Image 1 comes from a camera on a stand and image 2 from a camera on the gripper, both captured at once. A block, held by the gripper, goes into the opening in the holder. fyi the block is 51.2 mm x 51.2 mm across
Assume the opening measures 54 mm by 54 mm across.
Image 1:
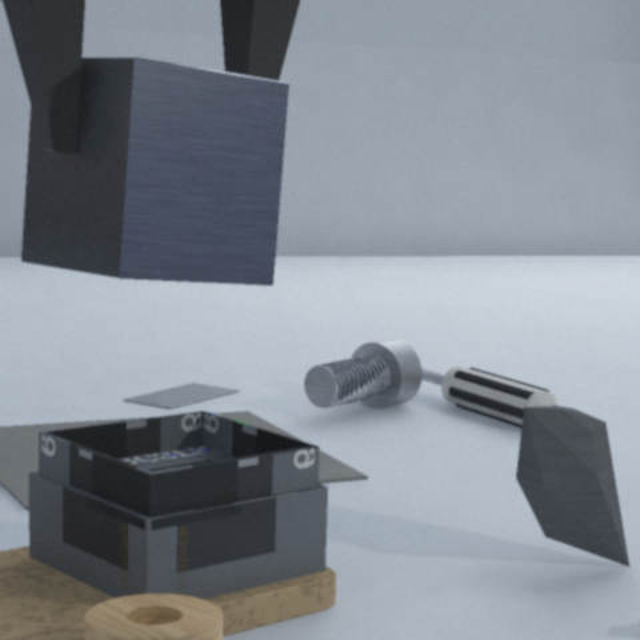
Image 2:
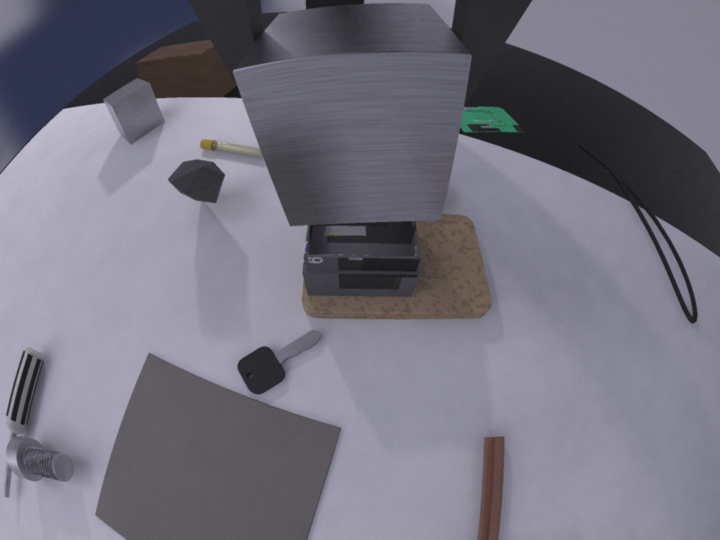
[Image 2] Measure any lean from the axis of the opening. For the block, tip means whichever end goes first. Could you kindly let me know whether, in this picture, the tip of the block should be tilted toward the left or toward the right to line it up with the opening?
The tip should be tilted toward the left.

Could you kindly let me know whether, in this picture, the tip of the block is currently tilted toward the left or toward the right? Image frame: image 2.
The tip is tilted toward the right.
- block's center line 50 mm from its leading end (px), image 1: (159, 99)
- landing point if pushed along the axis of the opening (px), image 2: (360, 240)
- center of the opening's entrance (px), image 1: (179, 438)

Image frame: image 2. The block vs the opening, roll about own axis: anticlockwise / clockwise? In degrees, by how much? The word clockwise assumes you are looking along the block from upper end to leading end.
0°

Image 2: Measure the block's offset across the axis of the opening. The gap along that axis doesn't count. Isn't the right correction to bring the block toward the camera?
No
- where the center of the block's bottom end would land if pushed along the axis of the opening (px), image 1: (146, 426)

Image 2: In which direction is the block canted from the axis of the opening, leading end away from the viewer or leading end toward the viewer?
away

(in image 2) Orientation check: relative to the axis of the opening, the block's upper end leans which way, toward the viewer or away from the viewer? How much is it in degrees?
toward, 2°
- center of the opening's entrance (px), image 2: (362, 213)
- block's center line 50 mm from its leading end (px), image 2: (354, 48)
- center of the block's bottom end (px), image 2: (364, 171)
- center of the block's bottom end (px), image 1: (147, 274)
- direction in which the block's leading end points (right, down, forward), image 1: [-0.10, 0.99, 0.11]
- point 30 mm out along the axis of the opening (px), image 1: (181, 335)
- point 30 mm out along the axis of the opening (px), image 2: (364, 170)
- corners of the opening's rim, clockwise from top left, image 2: (315, 178), (407, 180), (417, 256), (306, 254)

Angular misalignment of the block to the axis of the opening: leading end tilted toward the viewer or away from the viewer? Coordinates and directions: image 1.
toward

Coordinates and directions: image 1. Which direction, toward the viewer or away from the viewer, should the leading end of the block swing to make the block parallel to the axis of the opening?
away

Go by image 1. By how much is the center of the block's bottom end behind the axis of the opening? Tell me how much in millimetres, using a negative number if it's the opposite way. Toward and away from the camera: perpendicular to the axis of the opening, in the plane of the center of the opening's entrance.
+15.7

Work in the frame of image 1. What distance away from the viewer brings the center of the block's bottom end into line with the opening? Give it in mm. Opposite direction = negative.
-15.7
